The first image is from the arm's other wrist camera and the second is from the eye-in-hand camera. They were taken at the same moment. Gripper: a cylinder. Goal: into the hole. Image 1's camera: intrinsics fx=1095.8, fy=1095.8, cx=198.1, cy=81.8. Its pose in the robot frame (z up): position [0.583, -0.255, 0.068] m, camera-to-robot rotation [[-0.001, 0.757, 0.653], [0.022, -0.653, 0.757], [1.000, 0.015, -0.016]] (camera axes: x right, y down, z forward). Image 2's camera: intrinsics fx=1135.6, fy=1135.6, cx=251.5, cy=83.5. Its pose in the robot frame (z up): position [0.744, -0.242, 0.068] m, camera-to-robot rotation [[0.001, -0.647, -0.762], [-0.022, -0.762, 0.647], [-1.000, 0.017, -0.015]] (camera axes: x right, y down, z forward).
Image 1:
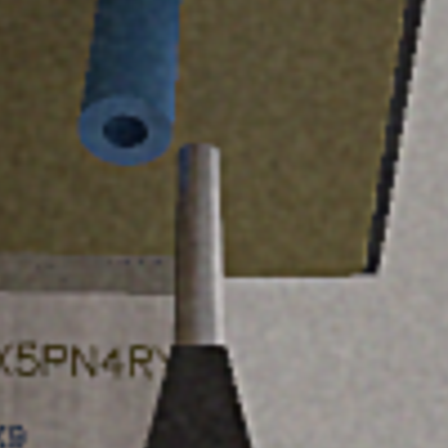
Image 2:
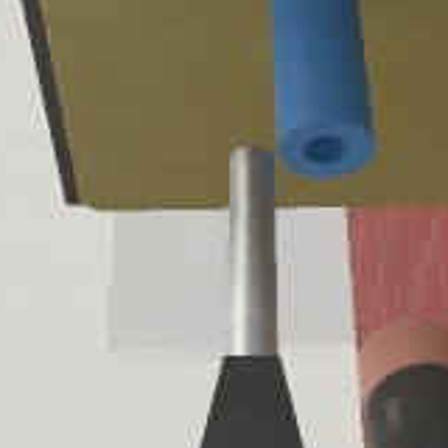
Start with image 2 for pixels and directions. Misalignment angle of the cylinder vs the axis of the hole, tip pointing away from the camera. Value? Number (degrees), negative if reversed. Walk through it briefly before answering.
If it were straight, the cylinder would be seen about 54° from end-on
It's seen about 49° from end-on
Its tail end leans 54 - 49 = 5° closer to the camera, so its tip points farther from the camera
Answer: +5
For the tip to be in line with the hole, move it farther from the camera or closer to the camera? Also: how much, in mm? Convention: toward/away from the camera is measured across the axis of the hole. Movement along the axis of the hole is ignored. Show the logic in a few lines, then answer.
Image 2: tip at (252, 160), hole at (326, 150)
Image 1: tip at (198, 156), hole at (125, 131)
Let g be the gap along the axis, d the offset away from image 2's camera, and s the offset to the right in image 2
s ≈ -7.1 mm
In image 2 it looks 0.5 mm out along the axis: 0.8 g + 0.6 d + 0.02 s = 0.5
In image 1 it looks 1.7 mm out along the axis: 0.69 g - 0.71 d + 0.13 s = 1.7
Solving: g = 2.1 mm, d = -1.7 mm
Answer: farther, 1.7 mm
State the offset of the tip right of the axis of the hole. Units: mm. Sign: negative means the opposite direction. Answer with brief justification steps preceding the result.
Tip at (252, 160), hole at (326, 150)
Gap along the axis ≈ 2.0 mm
Pushed straight in, it lands at (251, 143)
Its miss has a component of 74.4 px left
Scale that way ≈ 10.48 px/mm
Offset = 74.4 / 10.48 = 7.1 mm
Answer: -7.1
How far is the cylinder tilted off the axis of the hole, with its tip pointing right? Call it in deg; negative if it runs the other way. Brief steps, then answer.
Tip at (252, 160)
20 mm back along its center line: (252, 346)
If it were straight, that would be at (257, 356)
The difference has a component of 4.3 px left
At about 12.19 px/mm, that's 4.3 / 12.19 = 0.4 mm
Its tail end leans asin(0.4 / 20) = 1° that way, so its tip points right
Answer: +1
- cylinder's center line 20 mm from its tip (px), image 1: (198, 335)
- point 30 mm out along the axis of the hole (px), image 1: (97, 398)
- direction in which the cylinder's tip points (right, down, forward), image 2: [0.00, -0.71, 0.70]
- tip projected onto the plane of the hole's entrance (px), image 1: (198, 142)
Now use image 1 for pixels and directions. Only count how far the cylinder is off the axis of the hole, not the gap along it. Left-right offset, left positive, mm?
-7.3 mm
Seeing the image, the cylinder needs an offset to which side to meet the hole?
The left
